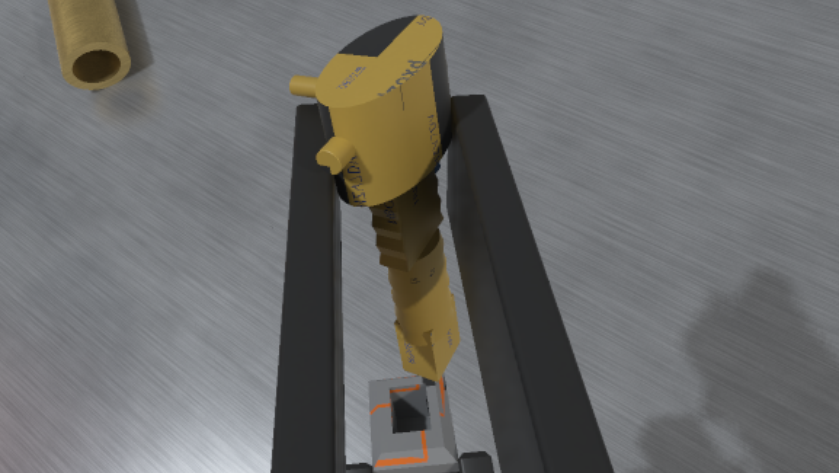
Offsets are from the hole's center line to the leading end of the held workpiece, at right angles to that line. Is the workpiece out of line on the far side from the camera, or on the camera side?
On the far side from the camera, 1.4 mm.
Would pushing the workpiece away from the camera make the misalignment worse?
Yes
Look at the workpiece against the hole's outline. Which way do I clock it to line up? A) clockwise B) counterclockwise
B
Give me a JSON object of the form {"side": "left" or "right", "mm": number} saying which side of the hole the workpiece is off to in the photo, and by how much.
{"side": "right", "mm": 6.2}
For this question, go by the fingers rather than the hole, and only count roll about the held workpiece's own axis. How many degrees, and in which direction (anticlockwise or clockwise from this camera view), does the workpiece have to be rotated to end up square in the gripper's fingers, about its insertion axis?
30.8°, anticlockwise
